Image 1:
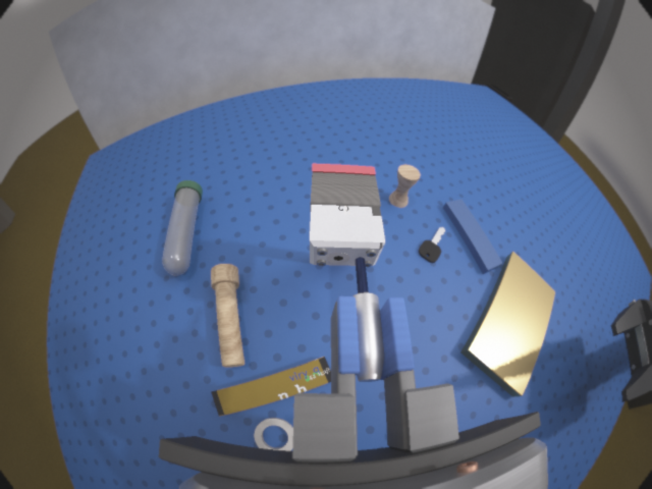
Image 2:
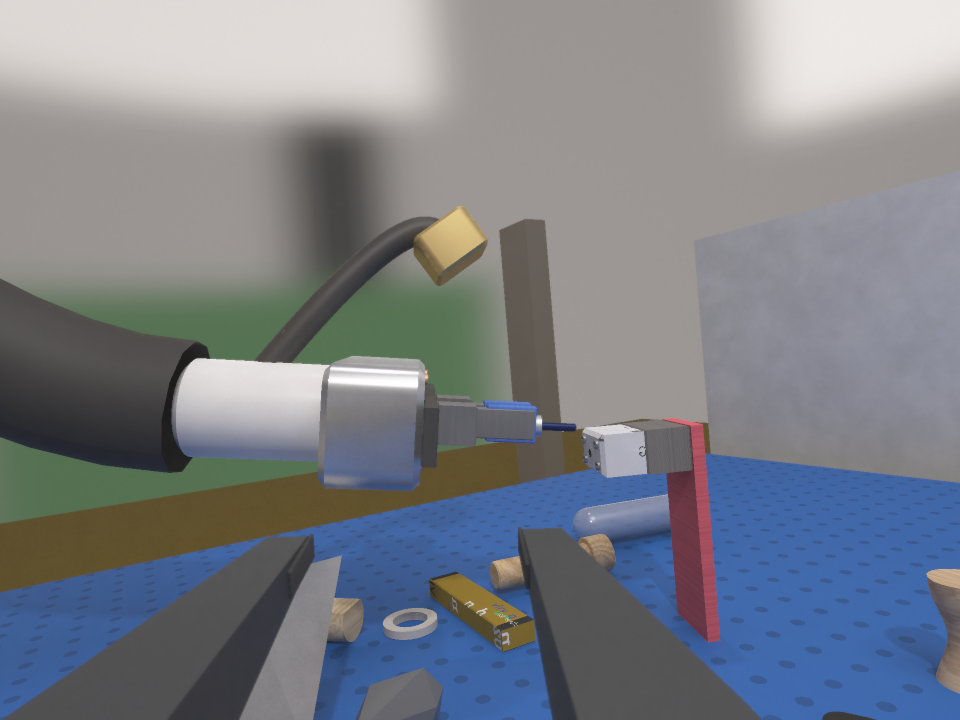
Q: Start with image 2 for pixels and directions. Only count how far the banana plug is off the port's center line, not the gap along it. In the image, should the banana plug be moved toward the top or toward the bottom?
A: Bottom

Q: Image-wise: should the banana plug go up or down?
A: Down

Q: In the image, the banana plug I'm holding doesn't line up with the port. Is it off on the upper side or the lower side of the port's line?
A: upper

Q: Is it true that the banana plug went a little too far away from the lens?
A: No

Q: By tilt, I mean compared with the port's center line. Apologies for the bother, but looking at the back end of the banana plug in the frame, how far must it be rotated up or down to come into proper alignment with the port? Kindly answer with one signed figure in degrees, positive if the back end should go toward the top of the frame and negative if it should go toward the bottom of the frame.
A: -8°

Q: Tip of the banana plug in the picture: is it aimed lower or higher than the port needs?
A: lower
